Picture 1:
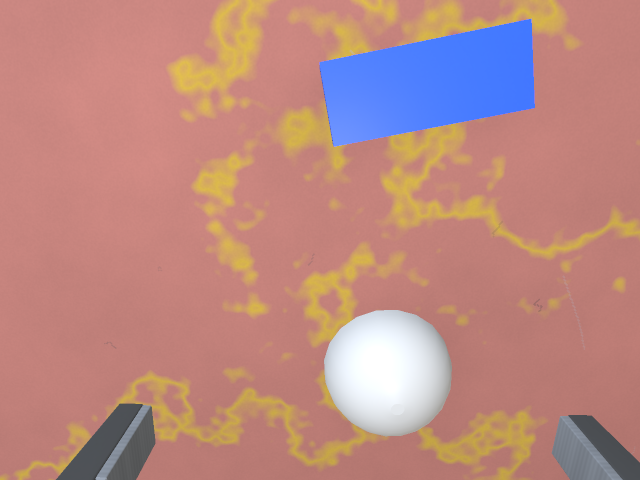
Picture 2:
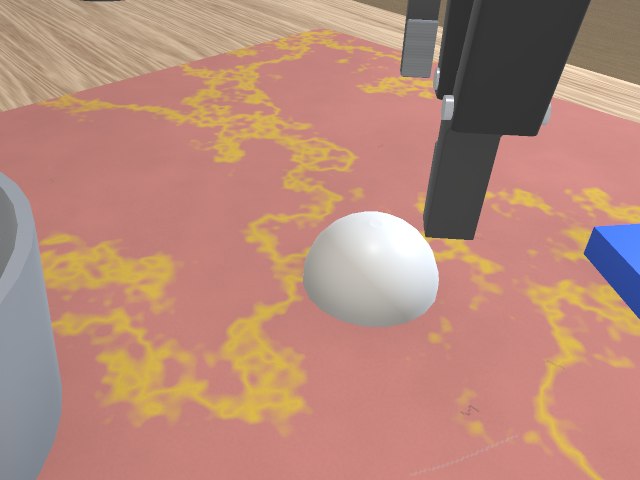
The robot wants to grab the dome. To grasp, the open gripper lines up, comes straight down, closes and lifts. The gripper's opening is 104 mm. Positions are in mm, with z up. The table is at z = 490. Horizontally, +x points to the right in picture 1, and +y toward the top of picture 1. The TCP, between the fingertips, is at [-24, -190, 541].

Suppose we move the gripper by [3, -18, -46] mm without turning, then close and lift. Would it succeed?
Yes.

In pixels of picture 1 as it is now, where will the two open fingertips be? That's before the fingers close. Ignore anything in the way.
[216, 377] and [486, 384]

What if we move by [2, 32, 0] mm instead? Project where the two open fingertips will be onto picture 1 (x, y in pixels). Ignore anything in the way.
[145, 312] and [583, 323]

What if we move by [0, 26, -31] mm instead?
[186, 284] and [513, 292]

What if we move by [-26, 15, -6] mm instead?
[59, 361] and [454, 371]
